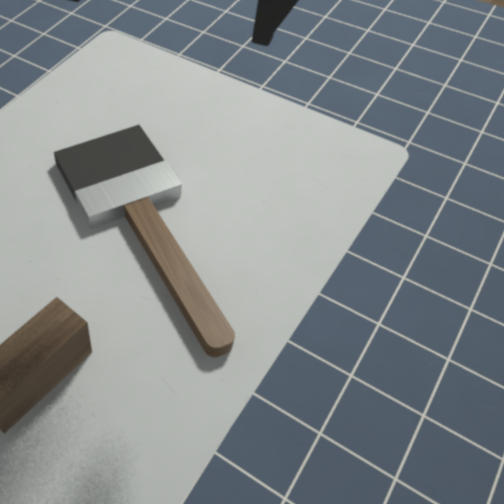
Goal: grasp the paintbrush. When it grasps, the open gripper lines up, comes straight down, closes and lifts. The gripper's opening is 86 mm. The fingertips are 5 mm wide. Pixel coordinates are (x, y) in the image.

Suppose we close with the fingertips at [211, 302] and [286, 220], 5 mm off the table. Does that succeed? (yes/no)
no
